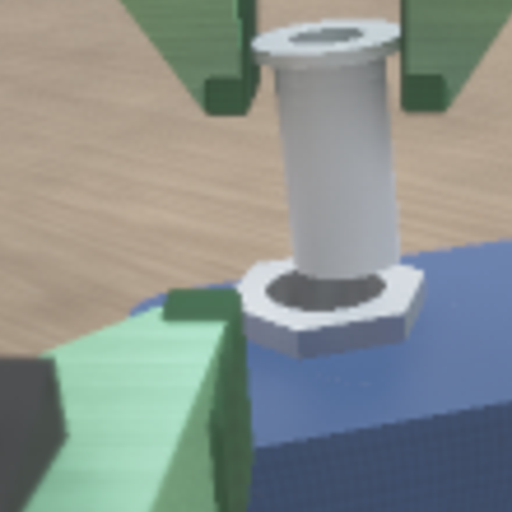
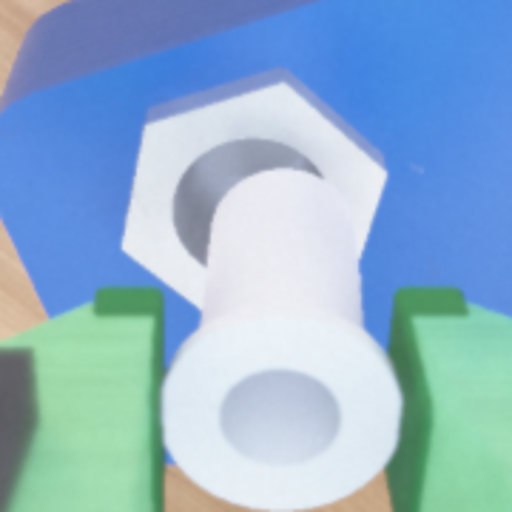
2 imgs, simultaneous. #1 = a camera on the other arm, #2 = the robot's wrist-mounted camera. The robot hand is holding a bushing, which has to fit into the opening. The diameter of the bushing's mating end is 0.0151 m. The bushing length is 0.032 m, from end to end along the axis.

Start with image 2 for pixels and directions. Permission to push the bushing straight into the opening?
Not yet. Tilt the bushing's rear end 2° right, pivoting on its tip. Move the bushing 3 mm left. Then push it straight in.
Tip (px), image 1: [347, 259]
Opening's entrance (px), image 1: [325, 287]
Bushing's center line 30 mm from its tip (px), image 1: [328, 51]
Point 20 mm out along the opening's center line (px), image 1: [317, 152]
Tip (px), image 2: [283, 235]
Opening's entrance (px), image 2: [251, 212]
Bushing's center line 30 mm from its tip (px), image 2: [280, 404]
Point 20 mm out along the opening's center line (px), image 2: [253, 312]
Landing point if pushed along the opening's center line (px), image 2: [281, 215]
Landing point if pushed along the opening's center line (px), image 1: [348, 287]
